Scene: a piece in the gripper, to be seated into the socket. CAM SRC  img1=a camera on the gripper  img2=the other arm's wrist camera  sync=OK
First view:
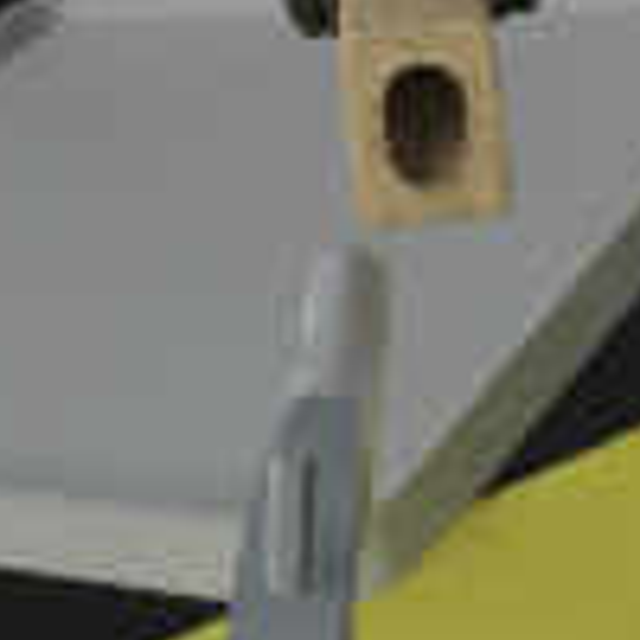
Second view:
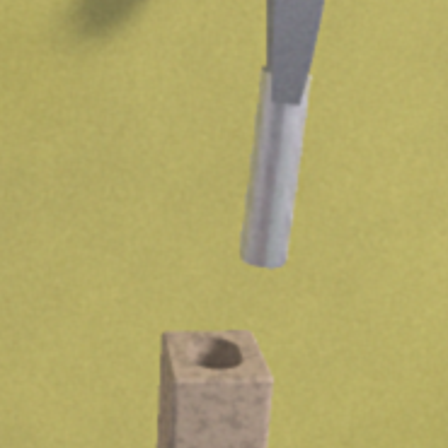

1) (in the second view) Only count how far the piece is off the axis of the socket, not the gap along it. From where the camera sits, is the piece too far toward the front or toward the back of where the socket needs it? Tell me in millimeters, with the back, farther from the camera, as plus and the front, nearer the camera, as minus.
+8 mm

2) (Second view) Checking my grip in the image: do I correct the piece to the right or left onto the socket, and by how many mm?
Left, 5 mm

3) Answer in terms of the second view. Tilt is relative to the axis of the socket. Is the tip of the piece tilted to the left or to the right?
The tip is tilted to the left.

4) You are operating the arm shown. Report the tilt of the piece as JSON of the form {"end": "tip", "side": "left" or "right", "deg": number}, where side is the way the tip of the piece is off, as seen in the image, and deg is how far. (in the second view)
{"end": "tip", "side": "left", "deg": 4}

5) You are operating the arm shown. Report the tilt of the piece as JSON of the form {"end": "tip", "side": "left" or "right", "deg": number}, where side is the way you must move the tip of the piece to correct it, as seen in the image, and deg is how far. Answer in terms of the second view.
{"end": "tip", "side": "right", "deg": 4}
